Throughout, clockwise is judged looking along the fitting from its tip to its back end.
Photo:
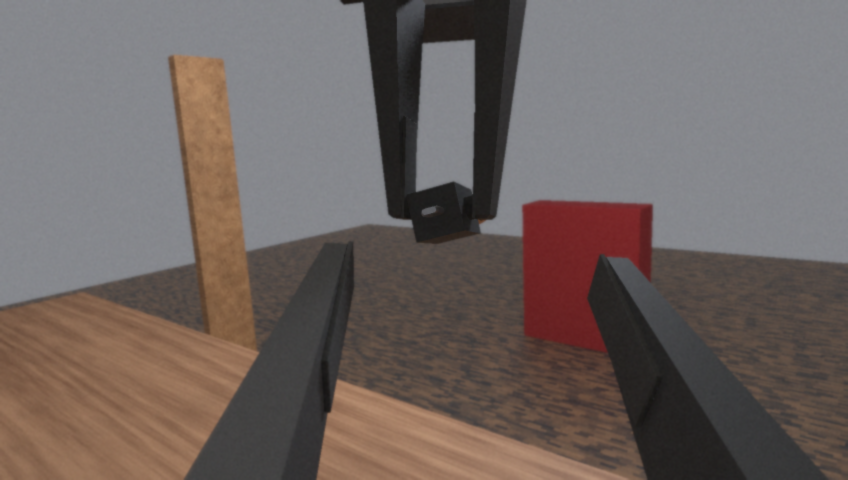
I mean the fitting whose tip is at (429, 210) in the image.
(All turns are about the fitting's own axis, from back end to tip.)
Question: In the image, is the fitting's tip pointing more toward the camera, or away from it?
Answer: Toward
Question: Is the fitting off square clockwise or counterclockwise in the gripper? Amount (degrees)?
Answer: Counterclockwise, 14°
